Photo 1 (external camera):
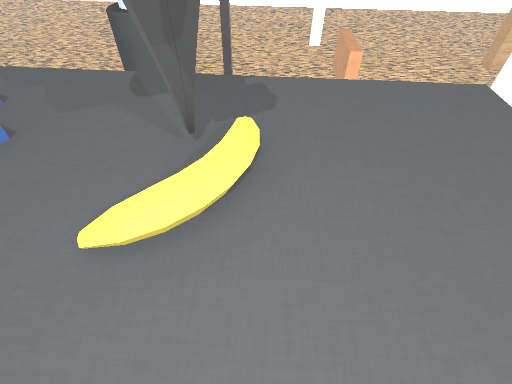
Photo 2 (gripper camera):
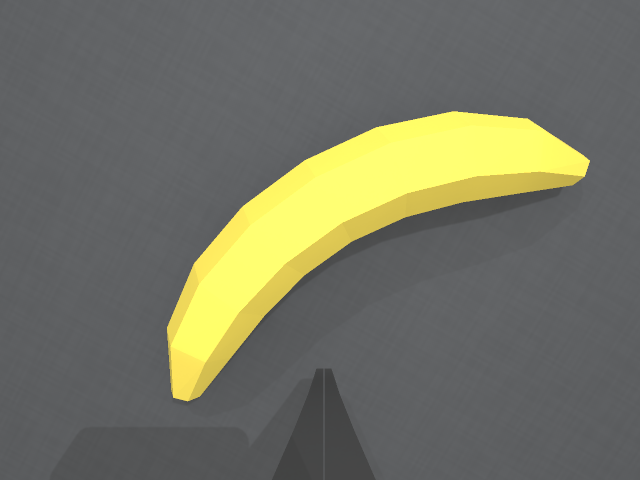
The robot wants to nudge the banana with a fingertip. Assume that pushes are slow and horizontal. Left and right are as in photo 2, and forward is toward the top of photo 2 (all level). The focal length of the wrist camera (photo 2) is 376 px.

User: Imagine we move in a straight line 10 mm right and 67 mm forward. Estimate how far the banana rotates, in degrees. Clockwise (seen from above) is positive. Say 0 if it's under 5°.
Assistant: 0

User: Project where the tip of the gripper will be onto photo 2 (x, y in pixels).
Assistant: (357, 170)
